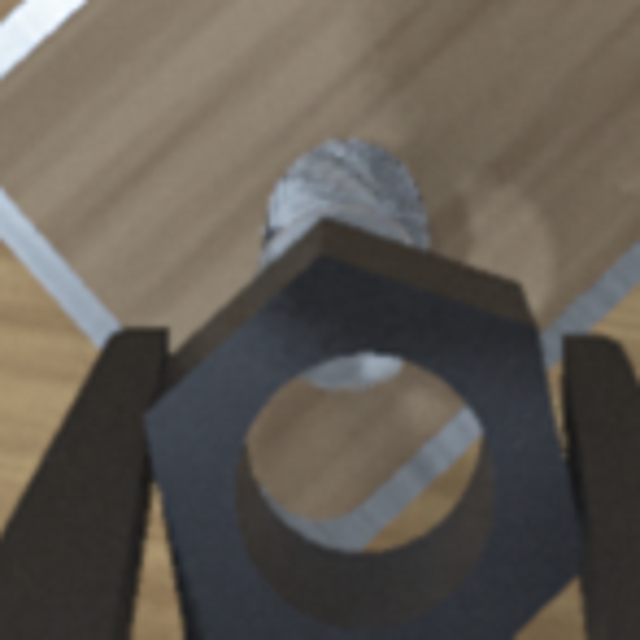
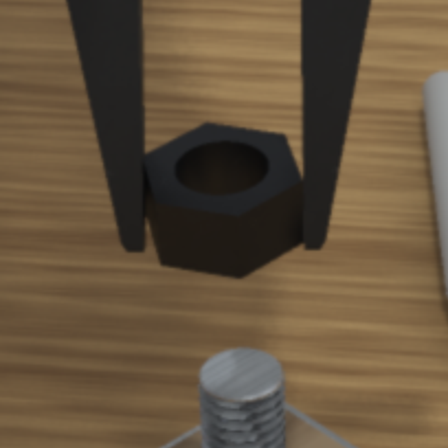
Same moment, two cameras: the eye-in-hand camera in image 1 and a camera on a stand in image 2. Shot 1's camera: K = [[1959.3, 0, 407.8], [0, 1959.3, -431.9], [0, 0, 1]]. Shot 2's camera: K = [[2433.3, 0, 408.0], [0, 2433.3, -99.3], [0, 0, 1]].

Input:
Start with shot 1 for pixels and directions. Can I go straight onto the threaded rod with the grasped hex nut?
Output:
Not yet. Swing the grasped hex nut's tail end 2° away from the camera, pivoting on its leading end. Shift the grasped hex nut 1.6 mm left. Then guide it straight on.
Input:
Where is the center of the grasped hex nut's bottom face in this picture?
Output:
(363, 427)
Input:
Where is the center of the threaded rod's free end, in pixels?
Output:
(342, 298)
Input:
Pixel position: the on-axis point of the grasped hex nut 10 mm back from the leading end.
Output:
(365, 490)
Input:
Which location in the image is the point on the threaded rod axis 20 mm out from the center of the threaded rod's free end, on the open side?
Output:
(335, 401)
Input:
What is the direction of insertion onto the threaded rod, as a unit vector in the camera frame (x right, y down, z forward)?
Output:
[-0.01, 0.09, 1.00]
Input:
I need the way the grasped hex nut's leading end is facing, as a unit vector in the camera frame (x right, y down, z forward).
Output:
[-0.03, 0.14, 0.99]
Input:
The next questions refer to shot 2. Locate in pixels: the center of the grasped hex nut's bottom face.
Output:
(225, 231)
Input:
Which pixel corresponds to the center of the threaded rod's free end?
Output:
(241, 372)
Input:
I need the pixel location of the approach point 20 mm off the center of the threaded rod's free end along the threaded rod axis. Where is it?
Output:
(237, 249)
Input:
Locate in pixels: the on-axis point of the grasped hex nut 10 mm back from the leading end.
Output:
(222, 168)
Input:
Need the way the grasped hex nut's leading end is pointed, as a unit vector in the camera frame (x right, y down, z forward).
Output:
[0.01, 0.88, 0.48]
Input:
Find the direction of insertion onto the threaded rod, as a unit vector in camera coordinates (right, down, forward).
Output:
[0.00, 0.90, 0.44]
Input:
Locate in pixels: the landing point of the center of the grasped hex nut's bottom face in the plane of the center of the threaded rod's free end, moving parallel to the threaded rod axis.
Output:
(230, 370)
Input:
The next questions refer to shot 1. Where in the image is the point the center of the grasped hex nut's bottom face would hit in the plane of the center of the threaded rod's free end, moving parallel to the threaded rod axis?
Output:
(366, 307)
